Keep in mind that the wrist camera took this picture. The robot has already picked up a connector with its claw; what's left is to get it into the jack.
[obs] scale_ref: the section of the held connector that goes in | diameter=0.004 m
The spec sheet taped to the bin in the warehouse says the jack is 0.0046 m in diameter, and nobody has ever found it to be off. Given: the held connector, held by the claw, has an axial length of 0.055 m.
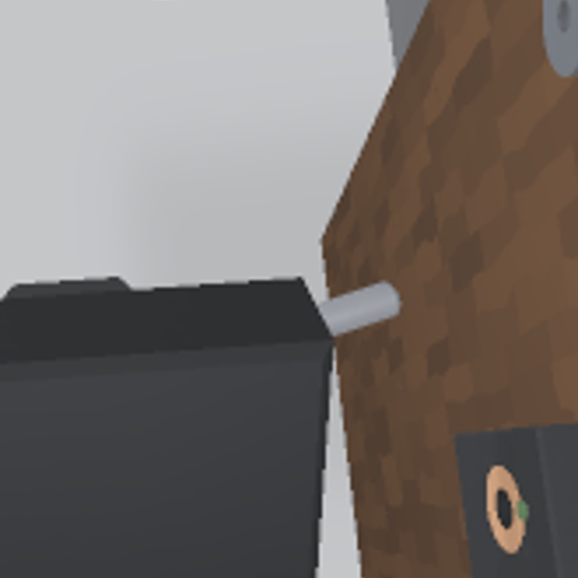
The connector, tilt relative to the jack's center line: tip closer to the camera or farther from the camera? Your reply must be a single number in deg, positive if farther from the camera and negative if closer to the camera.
+4
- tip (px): (394, 297)
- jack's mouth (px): (504, 508)
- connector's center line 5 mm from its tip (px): (352, 311)
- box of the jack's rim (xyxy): [495, 487, 513, 529]
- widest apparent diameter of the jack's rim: 43 px
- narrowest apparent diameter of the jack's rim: 16 px
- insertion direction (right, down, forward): [1.00, -0.07, -0.02]
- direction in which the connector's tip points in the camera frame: [0.95, -0.31, 0.08]
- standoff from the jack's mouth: 10.5 mm
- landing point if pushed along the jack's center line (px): (488, 290)
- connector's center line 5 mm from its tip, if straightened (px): (349, 300)
